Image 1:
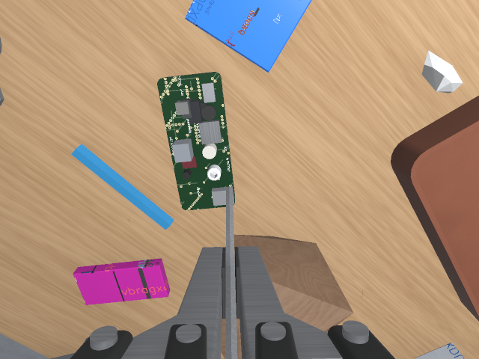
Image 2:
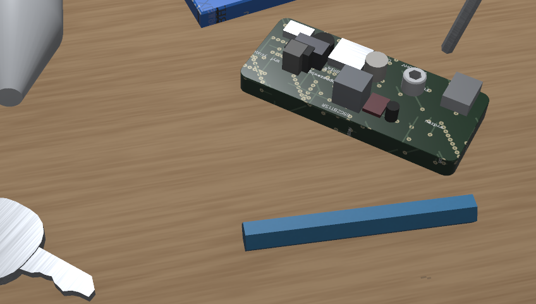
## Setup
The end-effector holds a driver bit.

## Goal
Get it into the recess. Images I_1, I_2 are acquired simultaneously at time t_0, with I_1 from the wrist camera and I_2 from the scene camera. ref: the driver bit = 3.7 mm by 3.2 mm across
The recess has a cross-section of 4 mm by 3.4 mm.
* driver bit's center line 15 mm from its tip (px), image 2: [466, 14]
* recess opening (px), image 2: [415, 74]
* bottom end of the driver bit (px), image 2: [446, 49]
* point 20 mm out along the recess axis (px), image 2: [425, 22]
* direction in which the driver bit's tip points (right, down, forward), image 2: [-0.20, 0.55, 0.81]
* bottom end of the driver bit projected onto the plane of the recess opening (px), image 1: [229, 183]
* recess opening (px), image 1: [213, 174]
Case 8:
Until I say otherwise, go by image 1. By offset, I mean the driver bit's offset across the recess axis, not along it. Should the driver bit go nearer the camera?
Yes
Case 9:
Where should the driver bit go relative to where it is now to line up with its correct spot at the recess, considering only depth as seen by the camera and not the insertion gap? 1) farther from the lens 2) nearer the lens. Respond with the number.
2
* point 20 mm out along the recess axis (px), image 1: [210, 192]
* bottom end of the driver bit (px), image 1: [229, 189]
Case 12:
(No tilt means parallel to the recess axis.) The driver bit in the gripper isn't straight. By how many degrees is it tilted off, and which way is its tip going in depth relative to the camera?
11.4°, tip toward the camera
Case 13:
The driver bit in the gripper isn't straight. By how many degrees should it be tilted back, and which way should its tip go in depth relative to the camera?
11.4°, tip away from the camera
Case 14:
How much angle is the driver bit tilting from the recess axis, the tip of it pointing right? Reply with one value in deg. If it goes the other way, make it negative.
-2.8
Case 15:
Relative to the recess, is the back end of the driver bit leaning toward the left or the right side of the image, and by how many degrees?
Toward the right side, 2.8 degrees
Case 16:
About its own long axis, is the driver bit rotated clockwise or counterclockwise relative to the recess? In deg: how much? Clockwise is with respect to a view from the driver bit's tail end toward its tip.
clockwise, 6.0 degrees
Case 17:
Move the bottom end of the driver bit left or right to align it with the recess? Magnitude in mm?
left, 8.3 mm
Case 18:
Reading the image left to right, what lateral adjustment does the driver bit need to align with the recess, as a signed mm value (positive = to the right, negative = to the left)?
-8.3 mm
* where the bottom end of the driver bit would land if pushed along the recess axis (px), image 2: [442, 66]
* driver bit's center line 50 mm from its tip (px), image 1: [230, 275]
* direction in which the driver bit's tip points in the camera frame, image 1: [-0.03, -0.57, 0.82]
